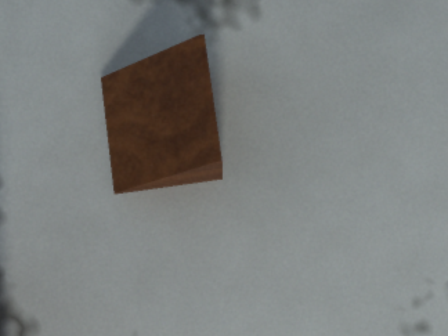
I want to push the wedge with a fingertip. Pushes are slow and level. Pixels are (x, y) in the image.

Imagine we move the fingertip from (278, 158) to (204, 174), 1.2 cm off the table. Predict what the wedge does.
It slides, and turns clockwise by about 30° (seen from above).
